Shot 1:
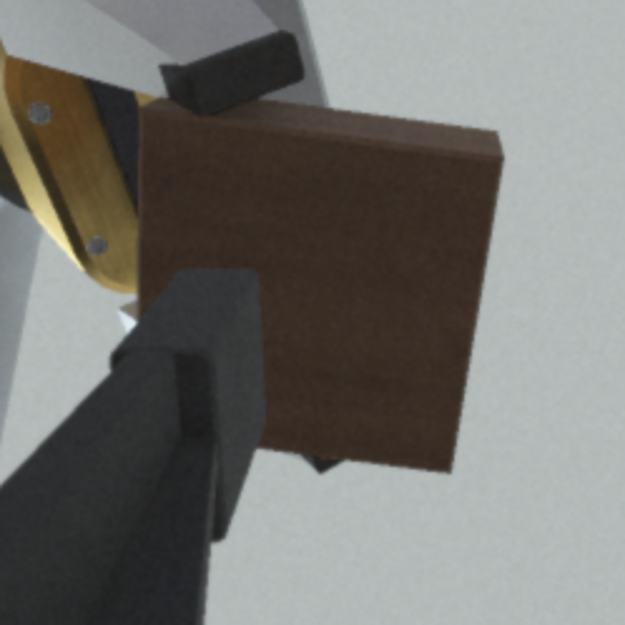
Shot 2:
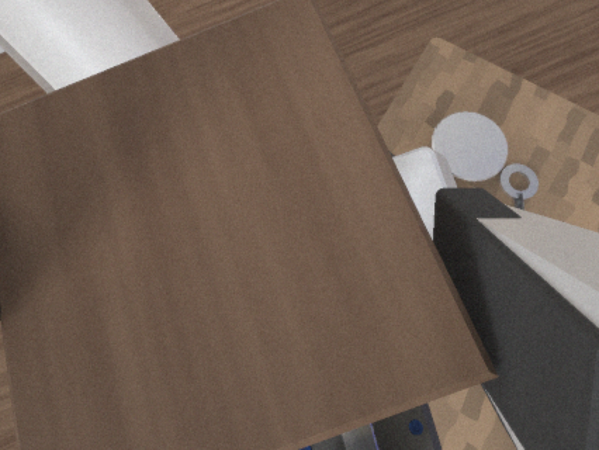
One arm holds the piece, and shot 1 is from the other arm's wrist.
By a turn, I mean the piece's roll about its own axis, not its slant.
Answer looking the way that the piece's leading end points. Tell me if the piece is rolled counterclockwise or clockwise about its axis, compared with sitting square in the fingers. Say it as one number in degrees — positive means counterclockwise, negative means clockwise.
19
